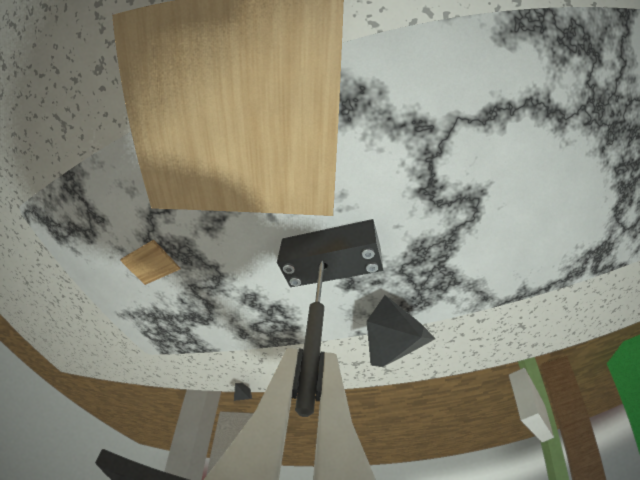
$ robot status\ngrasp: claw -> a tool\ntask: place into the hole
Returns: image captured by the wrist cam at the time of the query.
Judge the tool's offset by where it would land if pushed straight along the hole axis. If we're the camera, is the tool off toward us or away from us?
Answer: toward us
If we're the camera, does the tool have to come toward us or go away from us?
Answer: away from us
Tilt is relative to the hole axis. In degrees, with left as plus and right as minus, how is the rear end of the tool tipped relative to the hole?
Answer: +2°
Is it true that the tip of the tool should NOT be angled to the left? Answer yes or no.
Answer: no
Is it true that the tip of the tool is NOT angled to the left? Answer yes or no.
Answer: yes
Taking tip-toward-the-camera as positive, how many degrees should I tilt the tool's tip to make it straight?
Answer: -2 degrees
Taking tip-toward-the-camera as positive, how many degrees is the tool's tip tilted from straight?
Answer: 2 degrees
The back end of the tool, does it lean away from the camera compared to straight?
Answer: Yes
